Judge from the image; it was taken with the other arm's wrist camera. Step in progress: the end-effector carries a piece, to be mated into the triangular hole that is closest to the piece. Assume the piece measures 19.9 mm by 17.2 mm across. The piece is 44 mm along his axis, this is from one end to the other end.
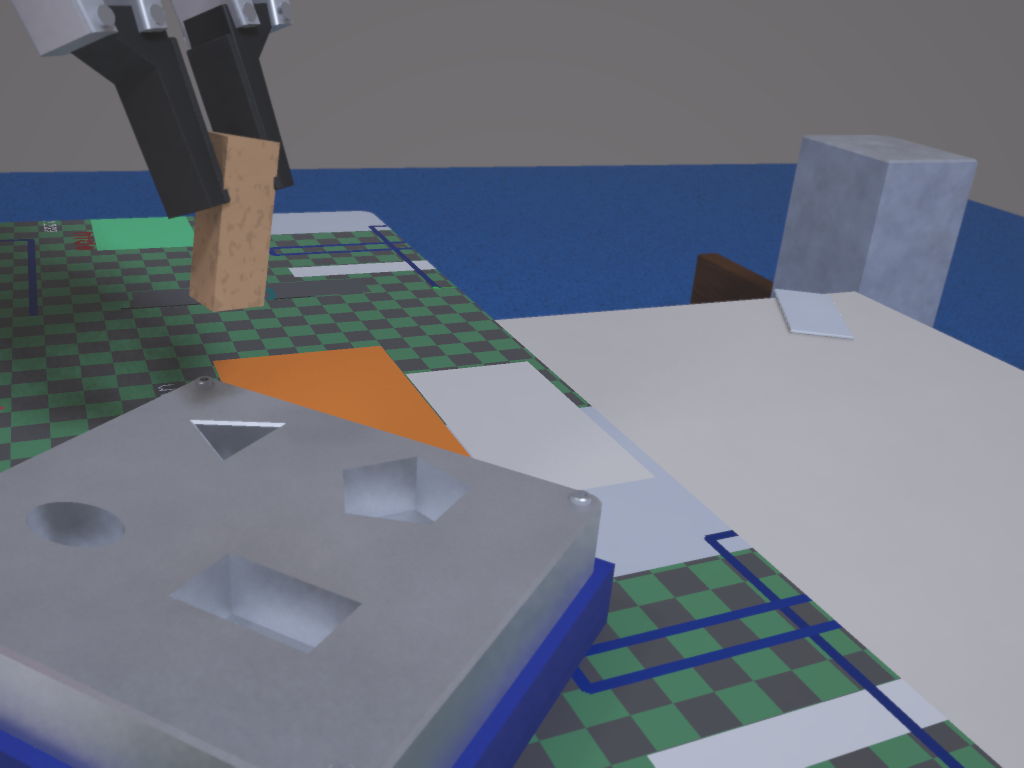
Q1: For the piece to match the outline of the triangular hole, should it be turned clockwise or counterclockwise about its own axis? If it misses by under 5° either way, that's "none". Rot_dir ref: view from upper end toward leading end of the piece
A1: none
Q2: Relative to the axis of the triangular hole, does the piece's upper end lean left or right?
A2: Right
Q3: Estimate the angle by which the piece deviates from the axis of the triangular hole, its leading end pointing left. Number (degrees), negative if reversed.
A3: 7
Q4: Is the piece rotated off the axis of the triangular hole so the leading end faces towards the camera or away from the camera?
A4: Towards
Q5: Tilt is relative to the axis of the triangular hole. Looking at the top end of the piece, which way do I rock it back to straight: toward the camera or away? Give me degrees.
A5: Toward the camera, 9°
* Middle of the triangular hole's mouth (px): (233, 434)
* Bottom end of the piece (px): (222, 304)
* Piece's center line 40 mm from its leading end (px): (235, 151)
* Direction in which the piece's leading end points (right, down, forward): [-0.16, 0.96, 0.24]
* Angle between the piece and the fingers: 24°
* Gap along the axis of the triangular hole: 39 mm
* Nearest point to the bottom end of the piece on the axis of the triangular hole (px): (227, 303)
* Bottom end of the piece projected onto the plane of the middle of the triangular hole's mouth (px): (228, 435)
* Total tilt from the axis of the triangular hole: 11°
